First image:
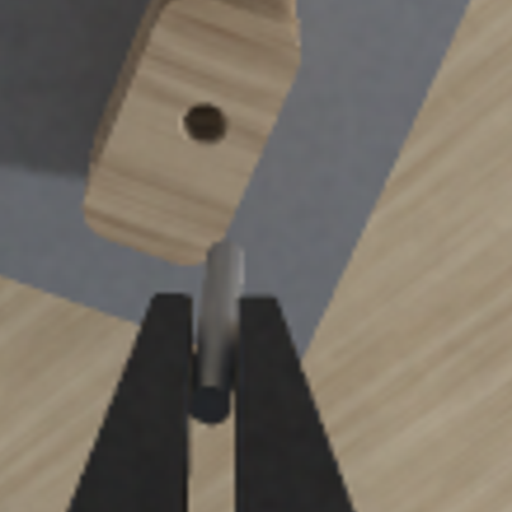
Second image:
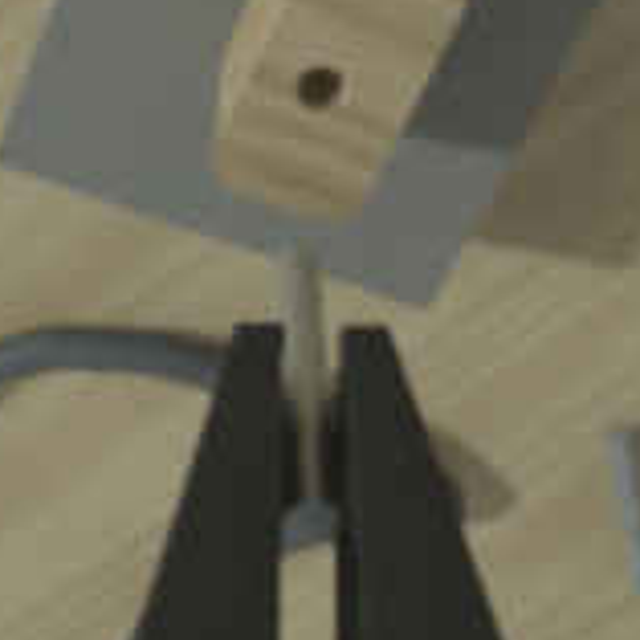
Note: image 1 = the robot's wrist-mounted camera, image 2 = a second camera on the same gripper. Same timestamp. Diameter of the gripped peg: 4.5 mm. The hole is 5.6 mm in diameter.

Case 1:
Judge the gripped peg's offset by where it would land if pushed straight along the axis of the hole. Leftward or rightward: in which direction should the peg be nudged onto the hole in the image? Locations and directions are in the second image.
Rightward
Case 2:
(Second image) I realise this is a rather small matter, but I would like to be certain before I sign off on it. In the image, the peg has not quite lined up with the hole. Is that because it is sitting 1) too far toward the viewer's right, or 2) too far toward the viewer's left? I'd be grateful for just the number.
2
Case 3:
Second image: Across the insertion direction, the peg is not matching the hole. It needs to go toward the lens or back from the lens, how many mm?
Back from the lens, 1.6 mm.
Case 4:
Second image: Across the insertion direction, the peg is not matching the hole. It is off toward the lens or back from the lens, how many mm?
Toward the lens, 1.6 mm.
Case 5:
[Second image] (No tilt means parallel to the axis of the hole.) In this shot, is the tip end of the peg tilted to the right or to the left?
It's tilted to the left.
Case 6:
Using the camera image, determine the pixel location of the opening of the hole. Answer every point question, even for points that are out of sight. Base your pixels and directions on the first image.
[203, 125]
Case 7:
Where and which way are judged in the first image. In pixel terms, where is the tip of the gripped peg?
[225, 257]
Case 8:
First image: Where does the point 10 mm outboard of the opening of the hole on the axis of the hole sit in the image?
[202, 153]
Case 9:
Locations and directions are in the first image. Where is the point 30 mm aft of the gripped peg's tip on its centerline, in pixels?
[211, 384]
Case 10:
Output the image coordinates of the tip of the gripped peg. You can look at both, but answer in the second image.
[295, 265]
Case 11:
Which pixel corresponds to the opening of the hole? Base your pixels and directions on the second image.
[322, 89]
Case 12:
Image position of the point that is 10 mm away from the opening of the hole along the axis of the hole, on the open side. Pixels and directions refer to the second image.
[323, 133]
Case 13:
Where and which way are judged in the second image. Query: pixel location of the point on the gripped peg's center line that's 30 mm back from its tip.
[310, 484]
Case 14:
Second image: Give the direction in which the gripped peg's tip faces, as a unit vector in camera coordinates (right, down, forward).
[-0.09, -0.41, 0.91]
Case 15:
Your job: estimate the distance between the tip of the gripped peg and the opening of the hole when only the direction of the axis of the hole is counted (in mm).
37.7 mm
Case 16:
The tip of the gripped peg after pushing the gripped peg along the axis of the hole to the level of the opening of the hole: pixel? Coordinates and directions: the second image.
[296, 78]
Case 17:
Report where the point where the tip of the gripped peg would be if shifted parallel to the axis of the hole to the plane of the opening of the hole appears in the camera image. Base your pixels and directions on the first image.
[226, 135]
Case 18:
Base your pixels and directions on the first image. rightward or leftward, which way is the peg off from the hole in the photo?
rightward
